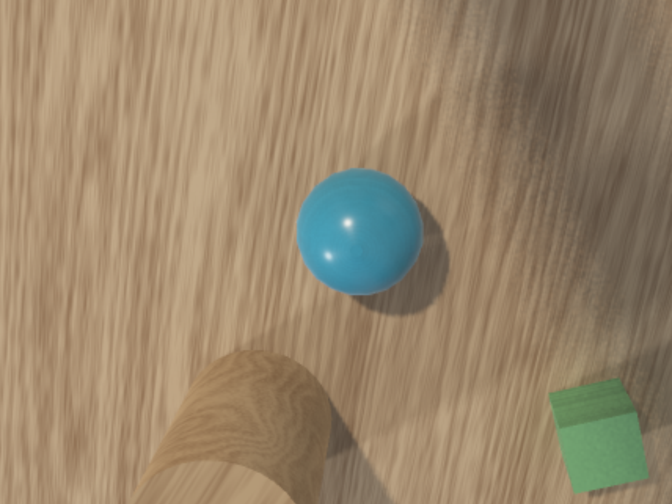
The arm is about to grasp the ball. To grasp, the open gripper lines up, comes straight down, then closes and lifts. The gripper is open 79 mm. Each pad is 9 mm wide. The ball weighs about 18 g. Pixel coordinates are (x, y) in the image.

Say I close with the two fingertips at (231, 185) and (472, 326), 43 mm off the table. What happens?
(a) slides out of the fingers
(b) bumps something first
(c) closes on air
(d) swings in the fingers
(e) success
c
